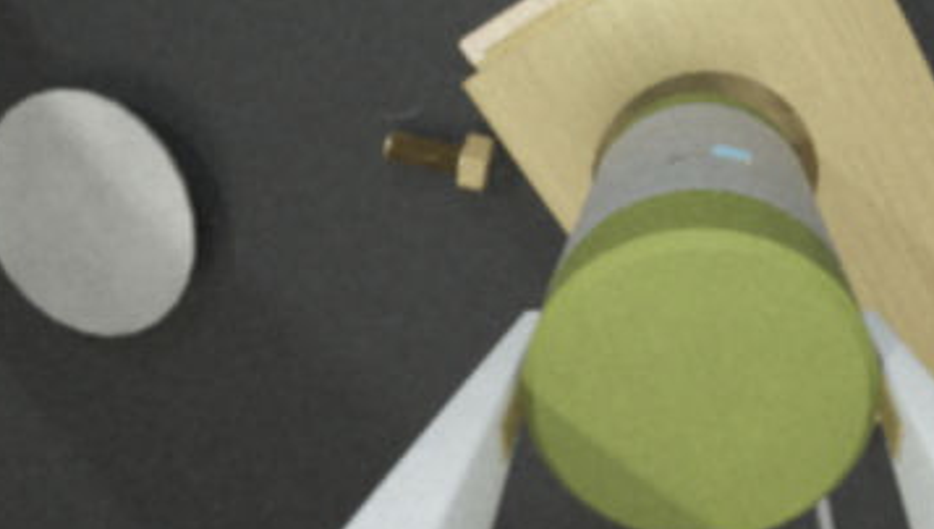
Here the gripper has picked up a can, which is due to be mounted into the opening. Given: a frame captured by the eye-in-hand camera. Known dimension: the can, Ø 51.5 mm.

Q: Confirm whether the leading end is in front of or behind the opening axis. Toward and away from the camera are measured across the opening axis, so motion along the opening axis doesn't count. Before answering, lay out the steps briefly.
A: Leading end at [700, 193], opening at [706, 182]
Gap along the axis ≈ 11.8 mm
Pushed straight in, it lands at [695, 176]
Its miss has a component of 8.4 px toward the viewer
Scale that way ≈ 3.56 px/mm
Offset = 8.4 / 3.56 = 2.4 mm
Answer: In front

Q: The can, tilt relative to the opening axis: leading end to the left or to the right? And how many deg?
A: 4 degrees right

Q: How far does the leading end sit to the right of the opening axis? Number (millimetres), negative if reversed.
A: -2.2

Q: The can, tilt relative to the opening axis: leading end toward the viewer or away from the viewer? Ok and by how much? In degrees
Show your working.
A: Leading end at [700, 193]
50 mm back along its center line: [700, 266]
If it were straight, that would be at [724, 287]
The difference has a component of 25.0 px toward the viewer
At about 4.5 px/mm, that's 25.0 / 4.5 = 5.6 mm
Its rear end leans asin(5.6 / 50) = 6° that way, so its leading end points away from the viewer
Answer: 6 degrees away
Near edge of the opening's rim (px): [676, 75]
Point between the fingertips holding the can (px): [700, 323]
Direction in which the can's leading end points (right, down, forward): [0.02, -0.38, 0.93]
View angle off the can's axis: 17 degrees
